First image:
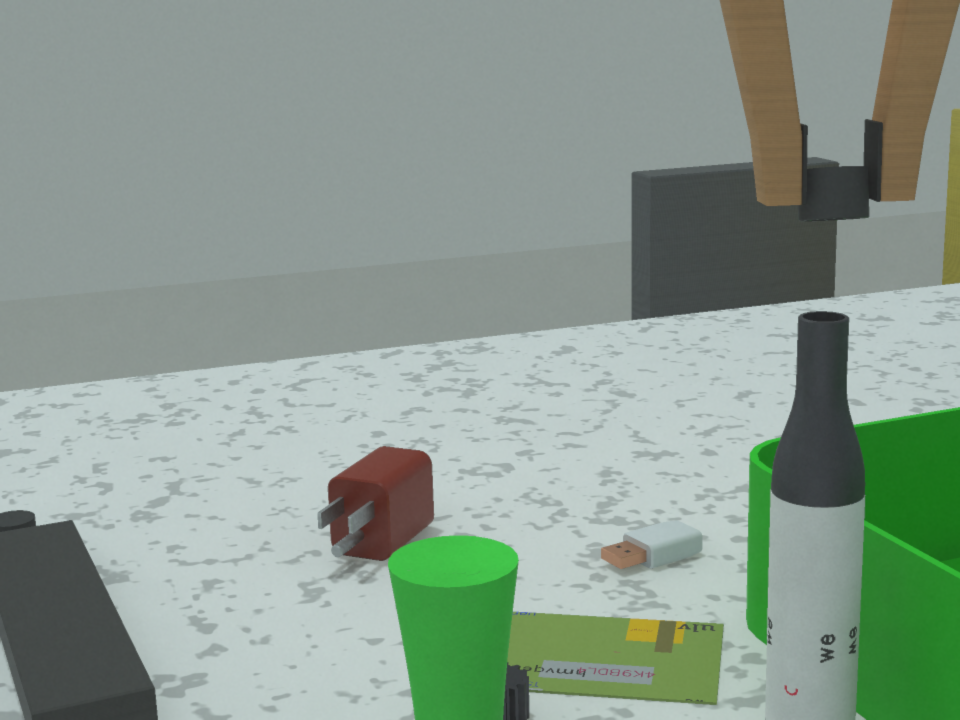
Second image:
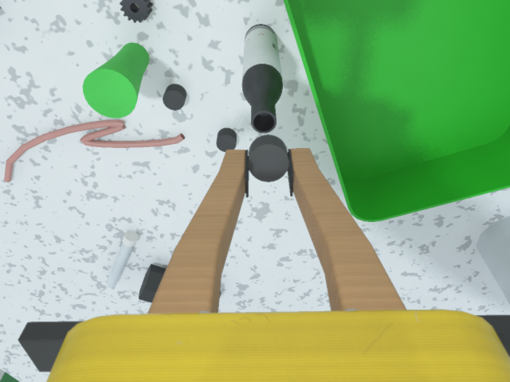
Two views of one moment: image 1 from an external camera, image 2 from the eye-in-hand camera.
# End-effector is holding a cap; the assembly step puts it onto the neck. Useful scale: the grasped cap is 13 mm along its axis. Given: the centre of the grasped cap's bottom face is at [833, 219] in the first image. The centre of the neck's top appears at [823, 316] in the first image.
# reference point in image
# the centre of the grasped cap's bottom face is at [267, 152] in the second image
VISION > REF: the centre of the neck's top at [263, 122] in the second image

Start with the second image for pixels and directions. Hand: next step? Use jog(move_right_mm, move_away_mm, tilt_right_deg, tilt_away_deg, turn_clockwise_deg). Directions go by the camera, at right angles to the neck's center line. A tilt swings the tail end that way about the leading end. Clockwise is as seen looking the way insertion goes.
jog(-1.3, -1.5, 0, 12, 0)
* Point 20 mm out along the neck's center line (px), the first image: [826, 239]
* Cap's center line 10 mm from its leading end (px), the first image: [832, 179]
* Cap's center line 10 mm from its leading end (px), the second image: [268, 161]
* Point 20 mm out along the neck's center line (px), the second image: [264, 143]
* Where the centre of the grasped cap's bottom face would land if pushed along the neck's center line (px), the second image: [266, 125]
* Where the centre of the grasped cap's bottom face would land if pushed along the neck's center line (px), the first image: [830, 317]
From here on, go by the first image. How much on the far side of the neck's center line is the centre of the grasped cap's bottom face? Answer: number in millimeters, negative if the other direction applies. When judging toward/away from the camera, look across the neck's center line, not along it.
-1.0
